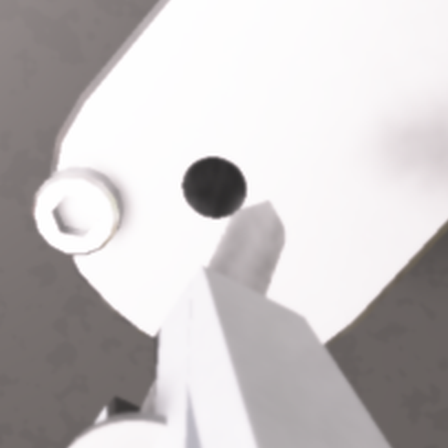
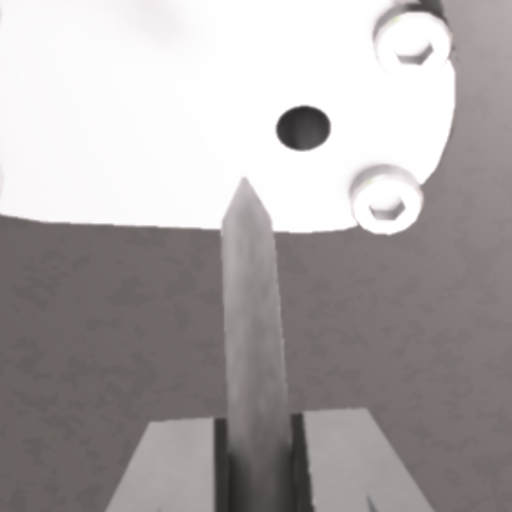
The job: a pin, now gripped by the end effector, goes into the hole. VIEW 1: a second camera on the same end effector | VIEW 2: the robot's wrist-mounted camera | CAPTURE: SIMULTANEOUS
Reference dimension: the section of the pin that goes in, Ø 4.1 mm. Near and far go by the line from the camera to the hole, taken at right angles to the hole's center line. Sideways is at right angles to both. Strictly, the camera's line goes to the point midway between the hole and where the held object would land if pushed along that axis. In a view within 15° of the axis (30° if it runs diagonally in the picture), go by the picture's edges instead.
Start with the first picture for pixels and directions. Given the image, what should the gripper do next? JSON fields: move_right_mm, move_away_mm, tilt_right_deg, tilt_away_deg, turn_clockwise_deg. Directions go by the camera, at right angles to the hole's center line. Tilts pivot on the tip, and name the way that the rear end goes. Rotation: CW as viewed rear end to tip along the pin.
{"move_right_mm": -4.1, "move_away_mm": 5.0, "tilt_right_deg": 0, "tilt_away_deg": 0, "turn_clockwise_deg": 0}
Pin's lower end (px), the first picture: (268, 204)
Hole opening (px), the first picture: (214, 187)
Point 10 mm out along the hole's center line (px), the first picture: (191, 232)
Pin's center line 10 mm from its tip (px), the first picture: (247, 255)
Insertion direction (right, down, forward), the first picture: [0.14, -0.27, 0.95]
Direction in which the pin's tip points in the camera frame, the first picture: [0.14, -0.27, 0.95]
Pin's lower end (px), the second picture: (244, 178)
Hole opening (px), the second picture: (303, 128)
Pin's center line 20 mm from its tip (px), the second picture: (253, 341)
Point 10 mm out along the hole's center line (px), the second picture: (311, 195)
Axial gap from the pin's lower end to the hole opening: 12 mm
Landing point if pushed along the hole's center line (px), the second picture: (239, 101)
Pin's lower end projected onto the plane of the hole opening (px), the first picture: (288, 153)
